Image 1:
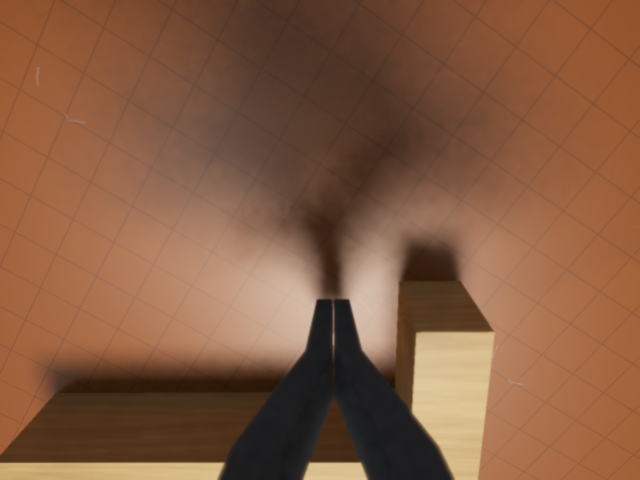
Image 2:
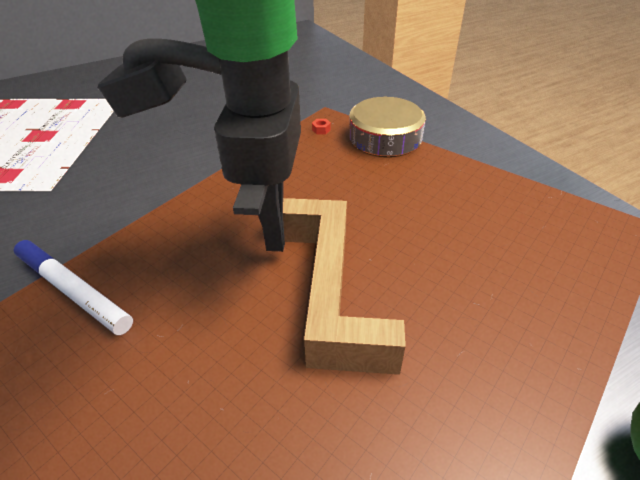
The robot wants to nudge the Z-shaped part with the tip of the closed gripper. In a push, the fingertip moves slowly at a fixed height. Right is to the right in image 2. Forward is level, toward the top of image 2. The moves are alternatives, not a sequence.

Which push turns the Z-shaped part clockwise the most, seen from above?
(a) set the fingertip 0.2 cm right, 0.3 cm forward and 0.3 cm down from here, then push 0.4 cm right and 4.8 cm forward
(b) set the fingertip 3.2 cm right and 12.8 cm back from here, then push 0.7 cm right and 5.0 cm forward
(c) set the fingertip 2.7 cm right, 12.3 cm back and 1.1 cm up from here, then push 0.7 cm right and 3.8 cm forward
(a)

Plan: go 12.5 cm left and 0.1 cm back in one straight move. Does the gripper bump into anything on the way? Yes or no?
No

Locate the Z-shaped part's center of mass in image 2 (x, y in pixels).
(328, 274)
